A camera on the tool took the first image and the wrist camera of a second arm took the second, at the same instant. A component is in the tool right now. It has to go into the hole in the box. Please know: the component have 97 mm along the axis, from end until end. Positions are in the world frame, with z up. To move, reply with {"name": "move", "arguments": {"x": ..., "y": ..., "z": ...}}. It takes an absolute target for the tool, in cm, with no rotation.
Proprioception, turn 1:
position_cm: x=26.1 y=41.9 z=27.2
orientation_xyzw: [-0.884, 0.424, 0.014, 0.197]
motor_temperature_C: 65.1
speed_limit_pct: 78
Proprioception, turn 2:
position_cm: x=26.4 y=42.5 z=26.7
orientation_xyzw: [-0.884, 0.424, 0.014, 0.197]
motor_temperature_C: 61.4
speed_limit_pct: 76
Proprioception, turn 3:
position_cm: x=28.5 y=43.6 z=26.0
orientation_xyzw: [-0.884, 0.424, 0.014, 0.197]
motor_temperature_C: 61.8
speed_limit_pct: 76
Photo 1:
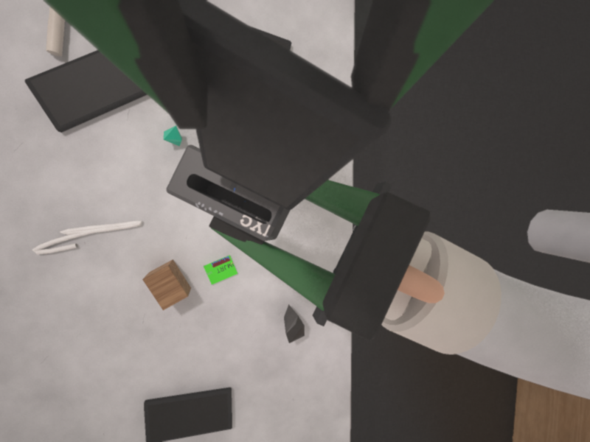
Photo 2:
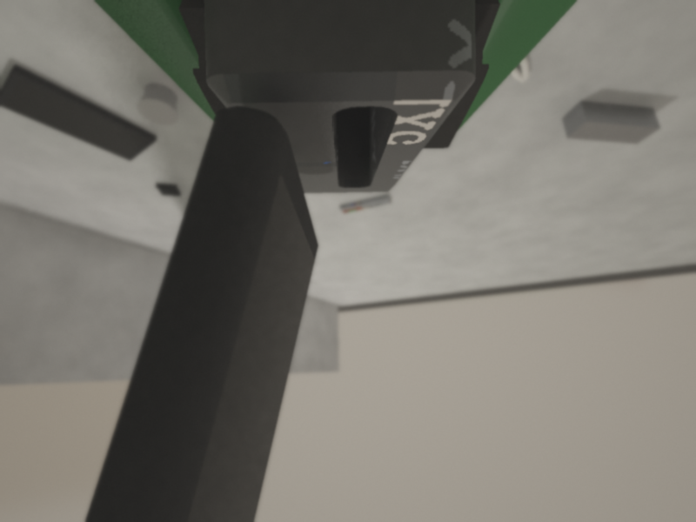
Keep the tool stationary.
{"name": "move", "arguments": {"x": 28.5, "y": 43.6, "z": 26.0}}
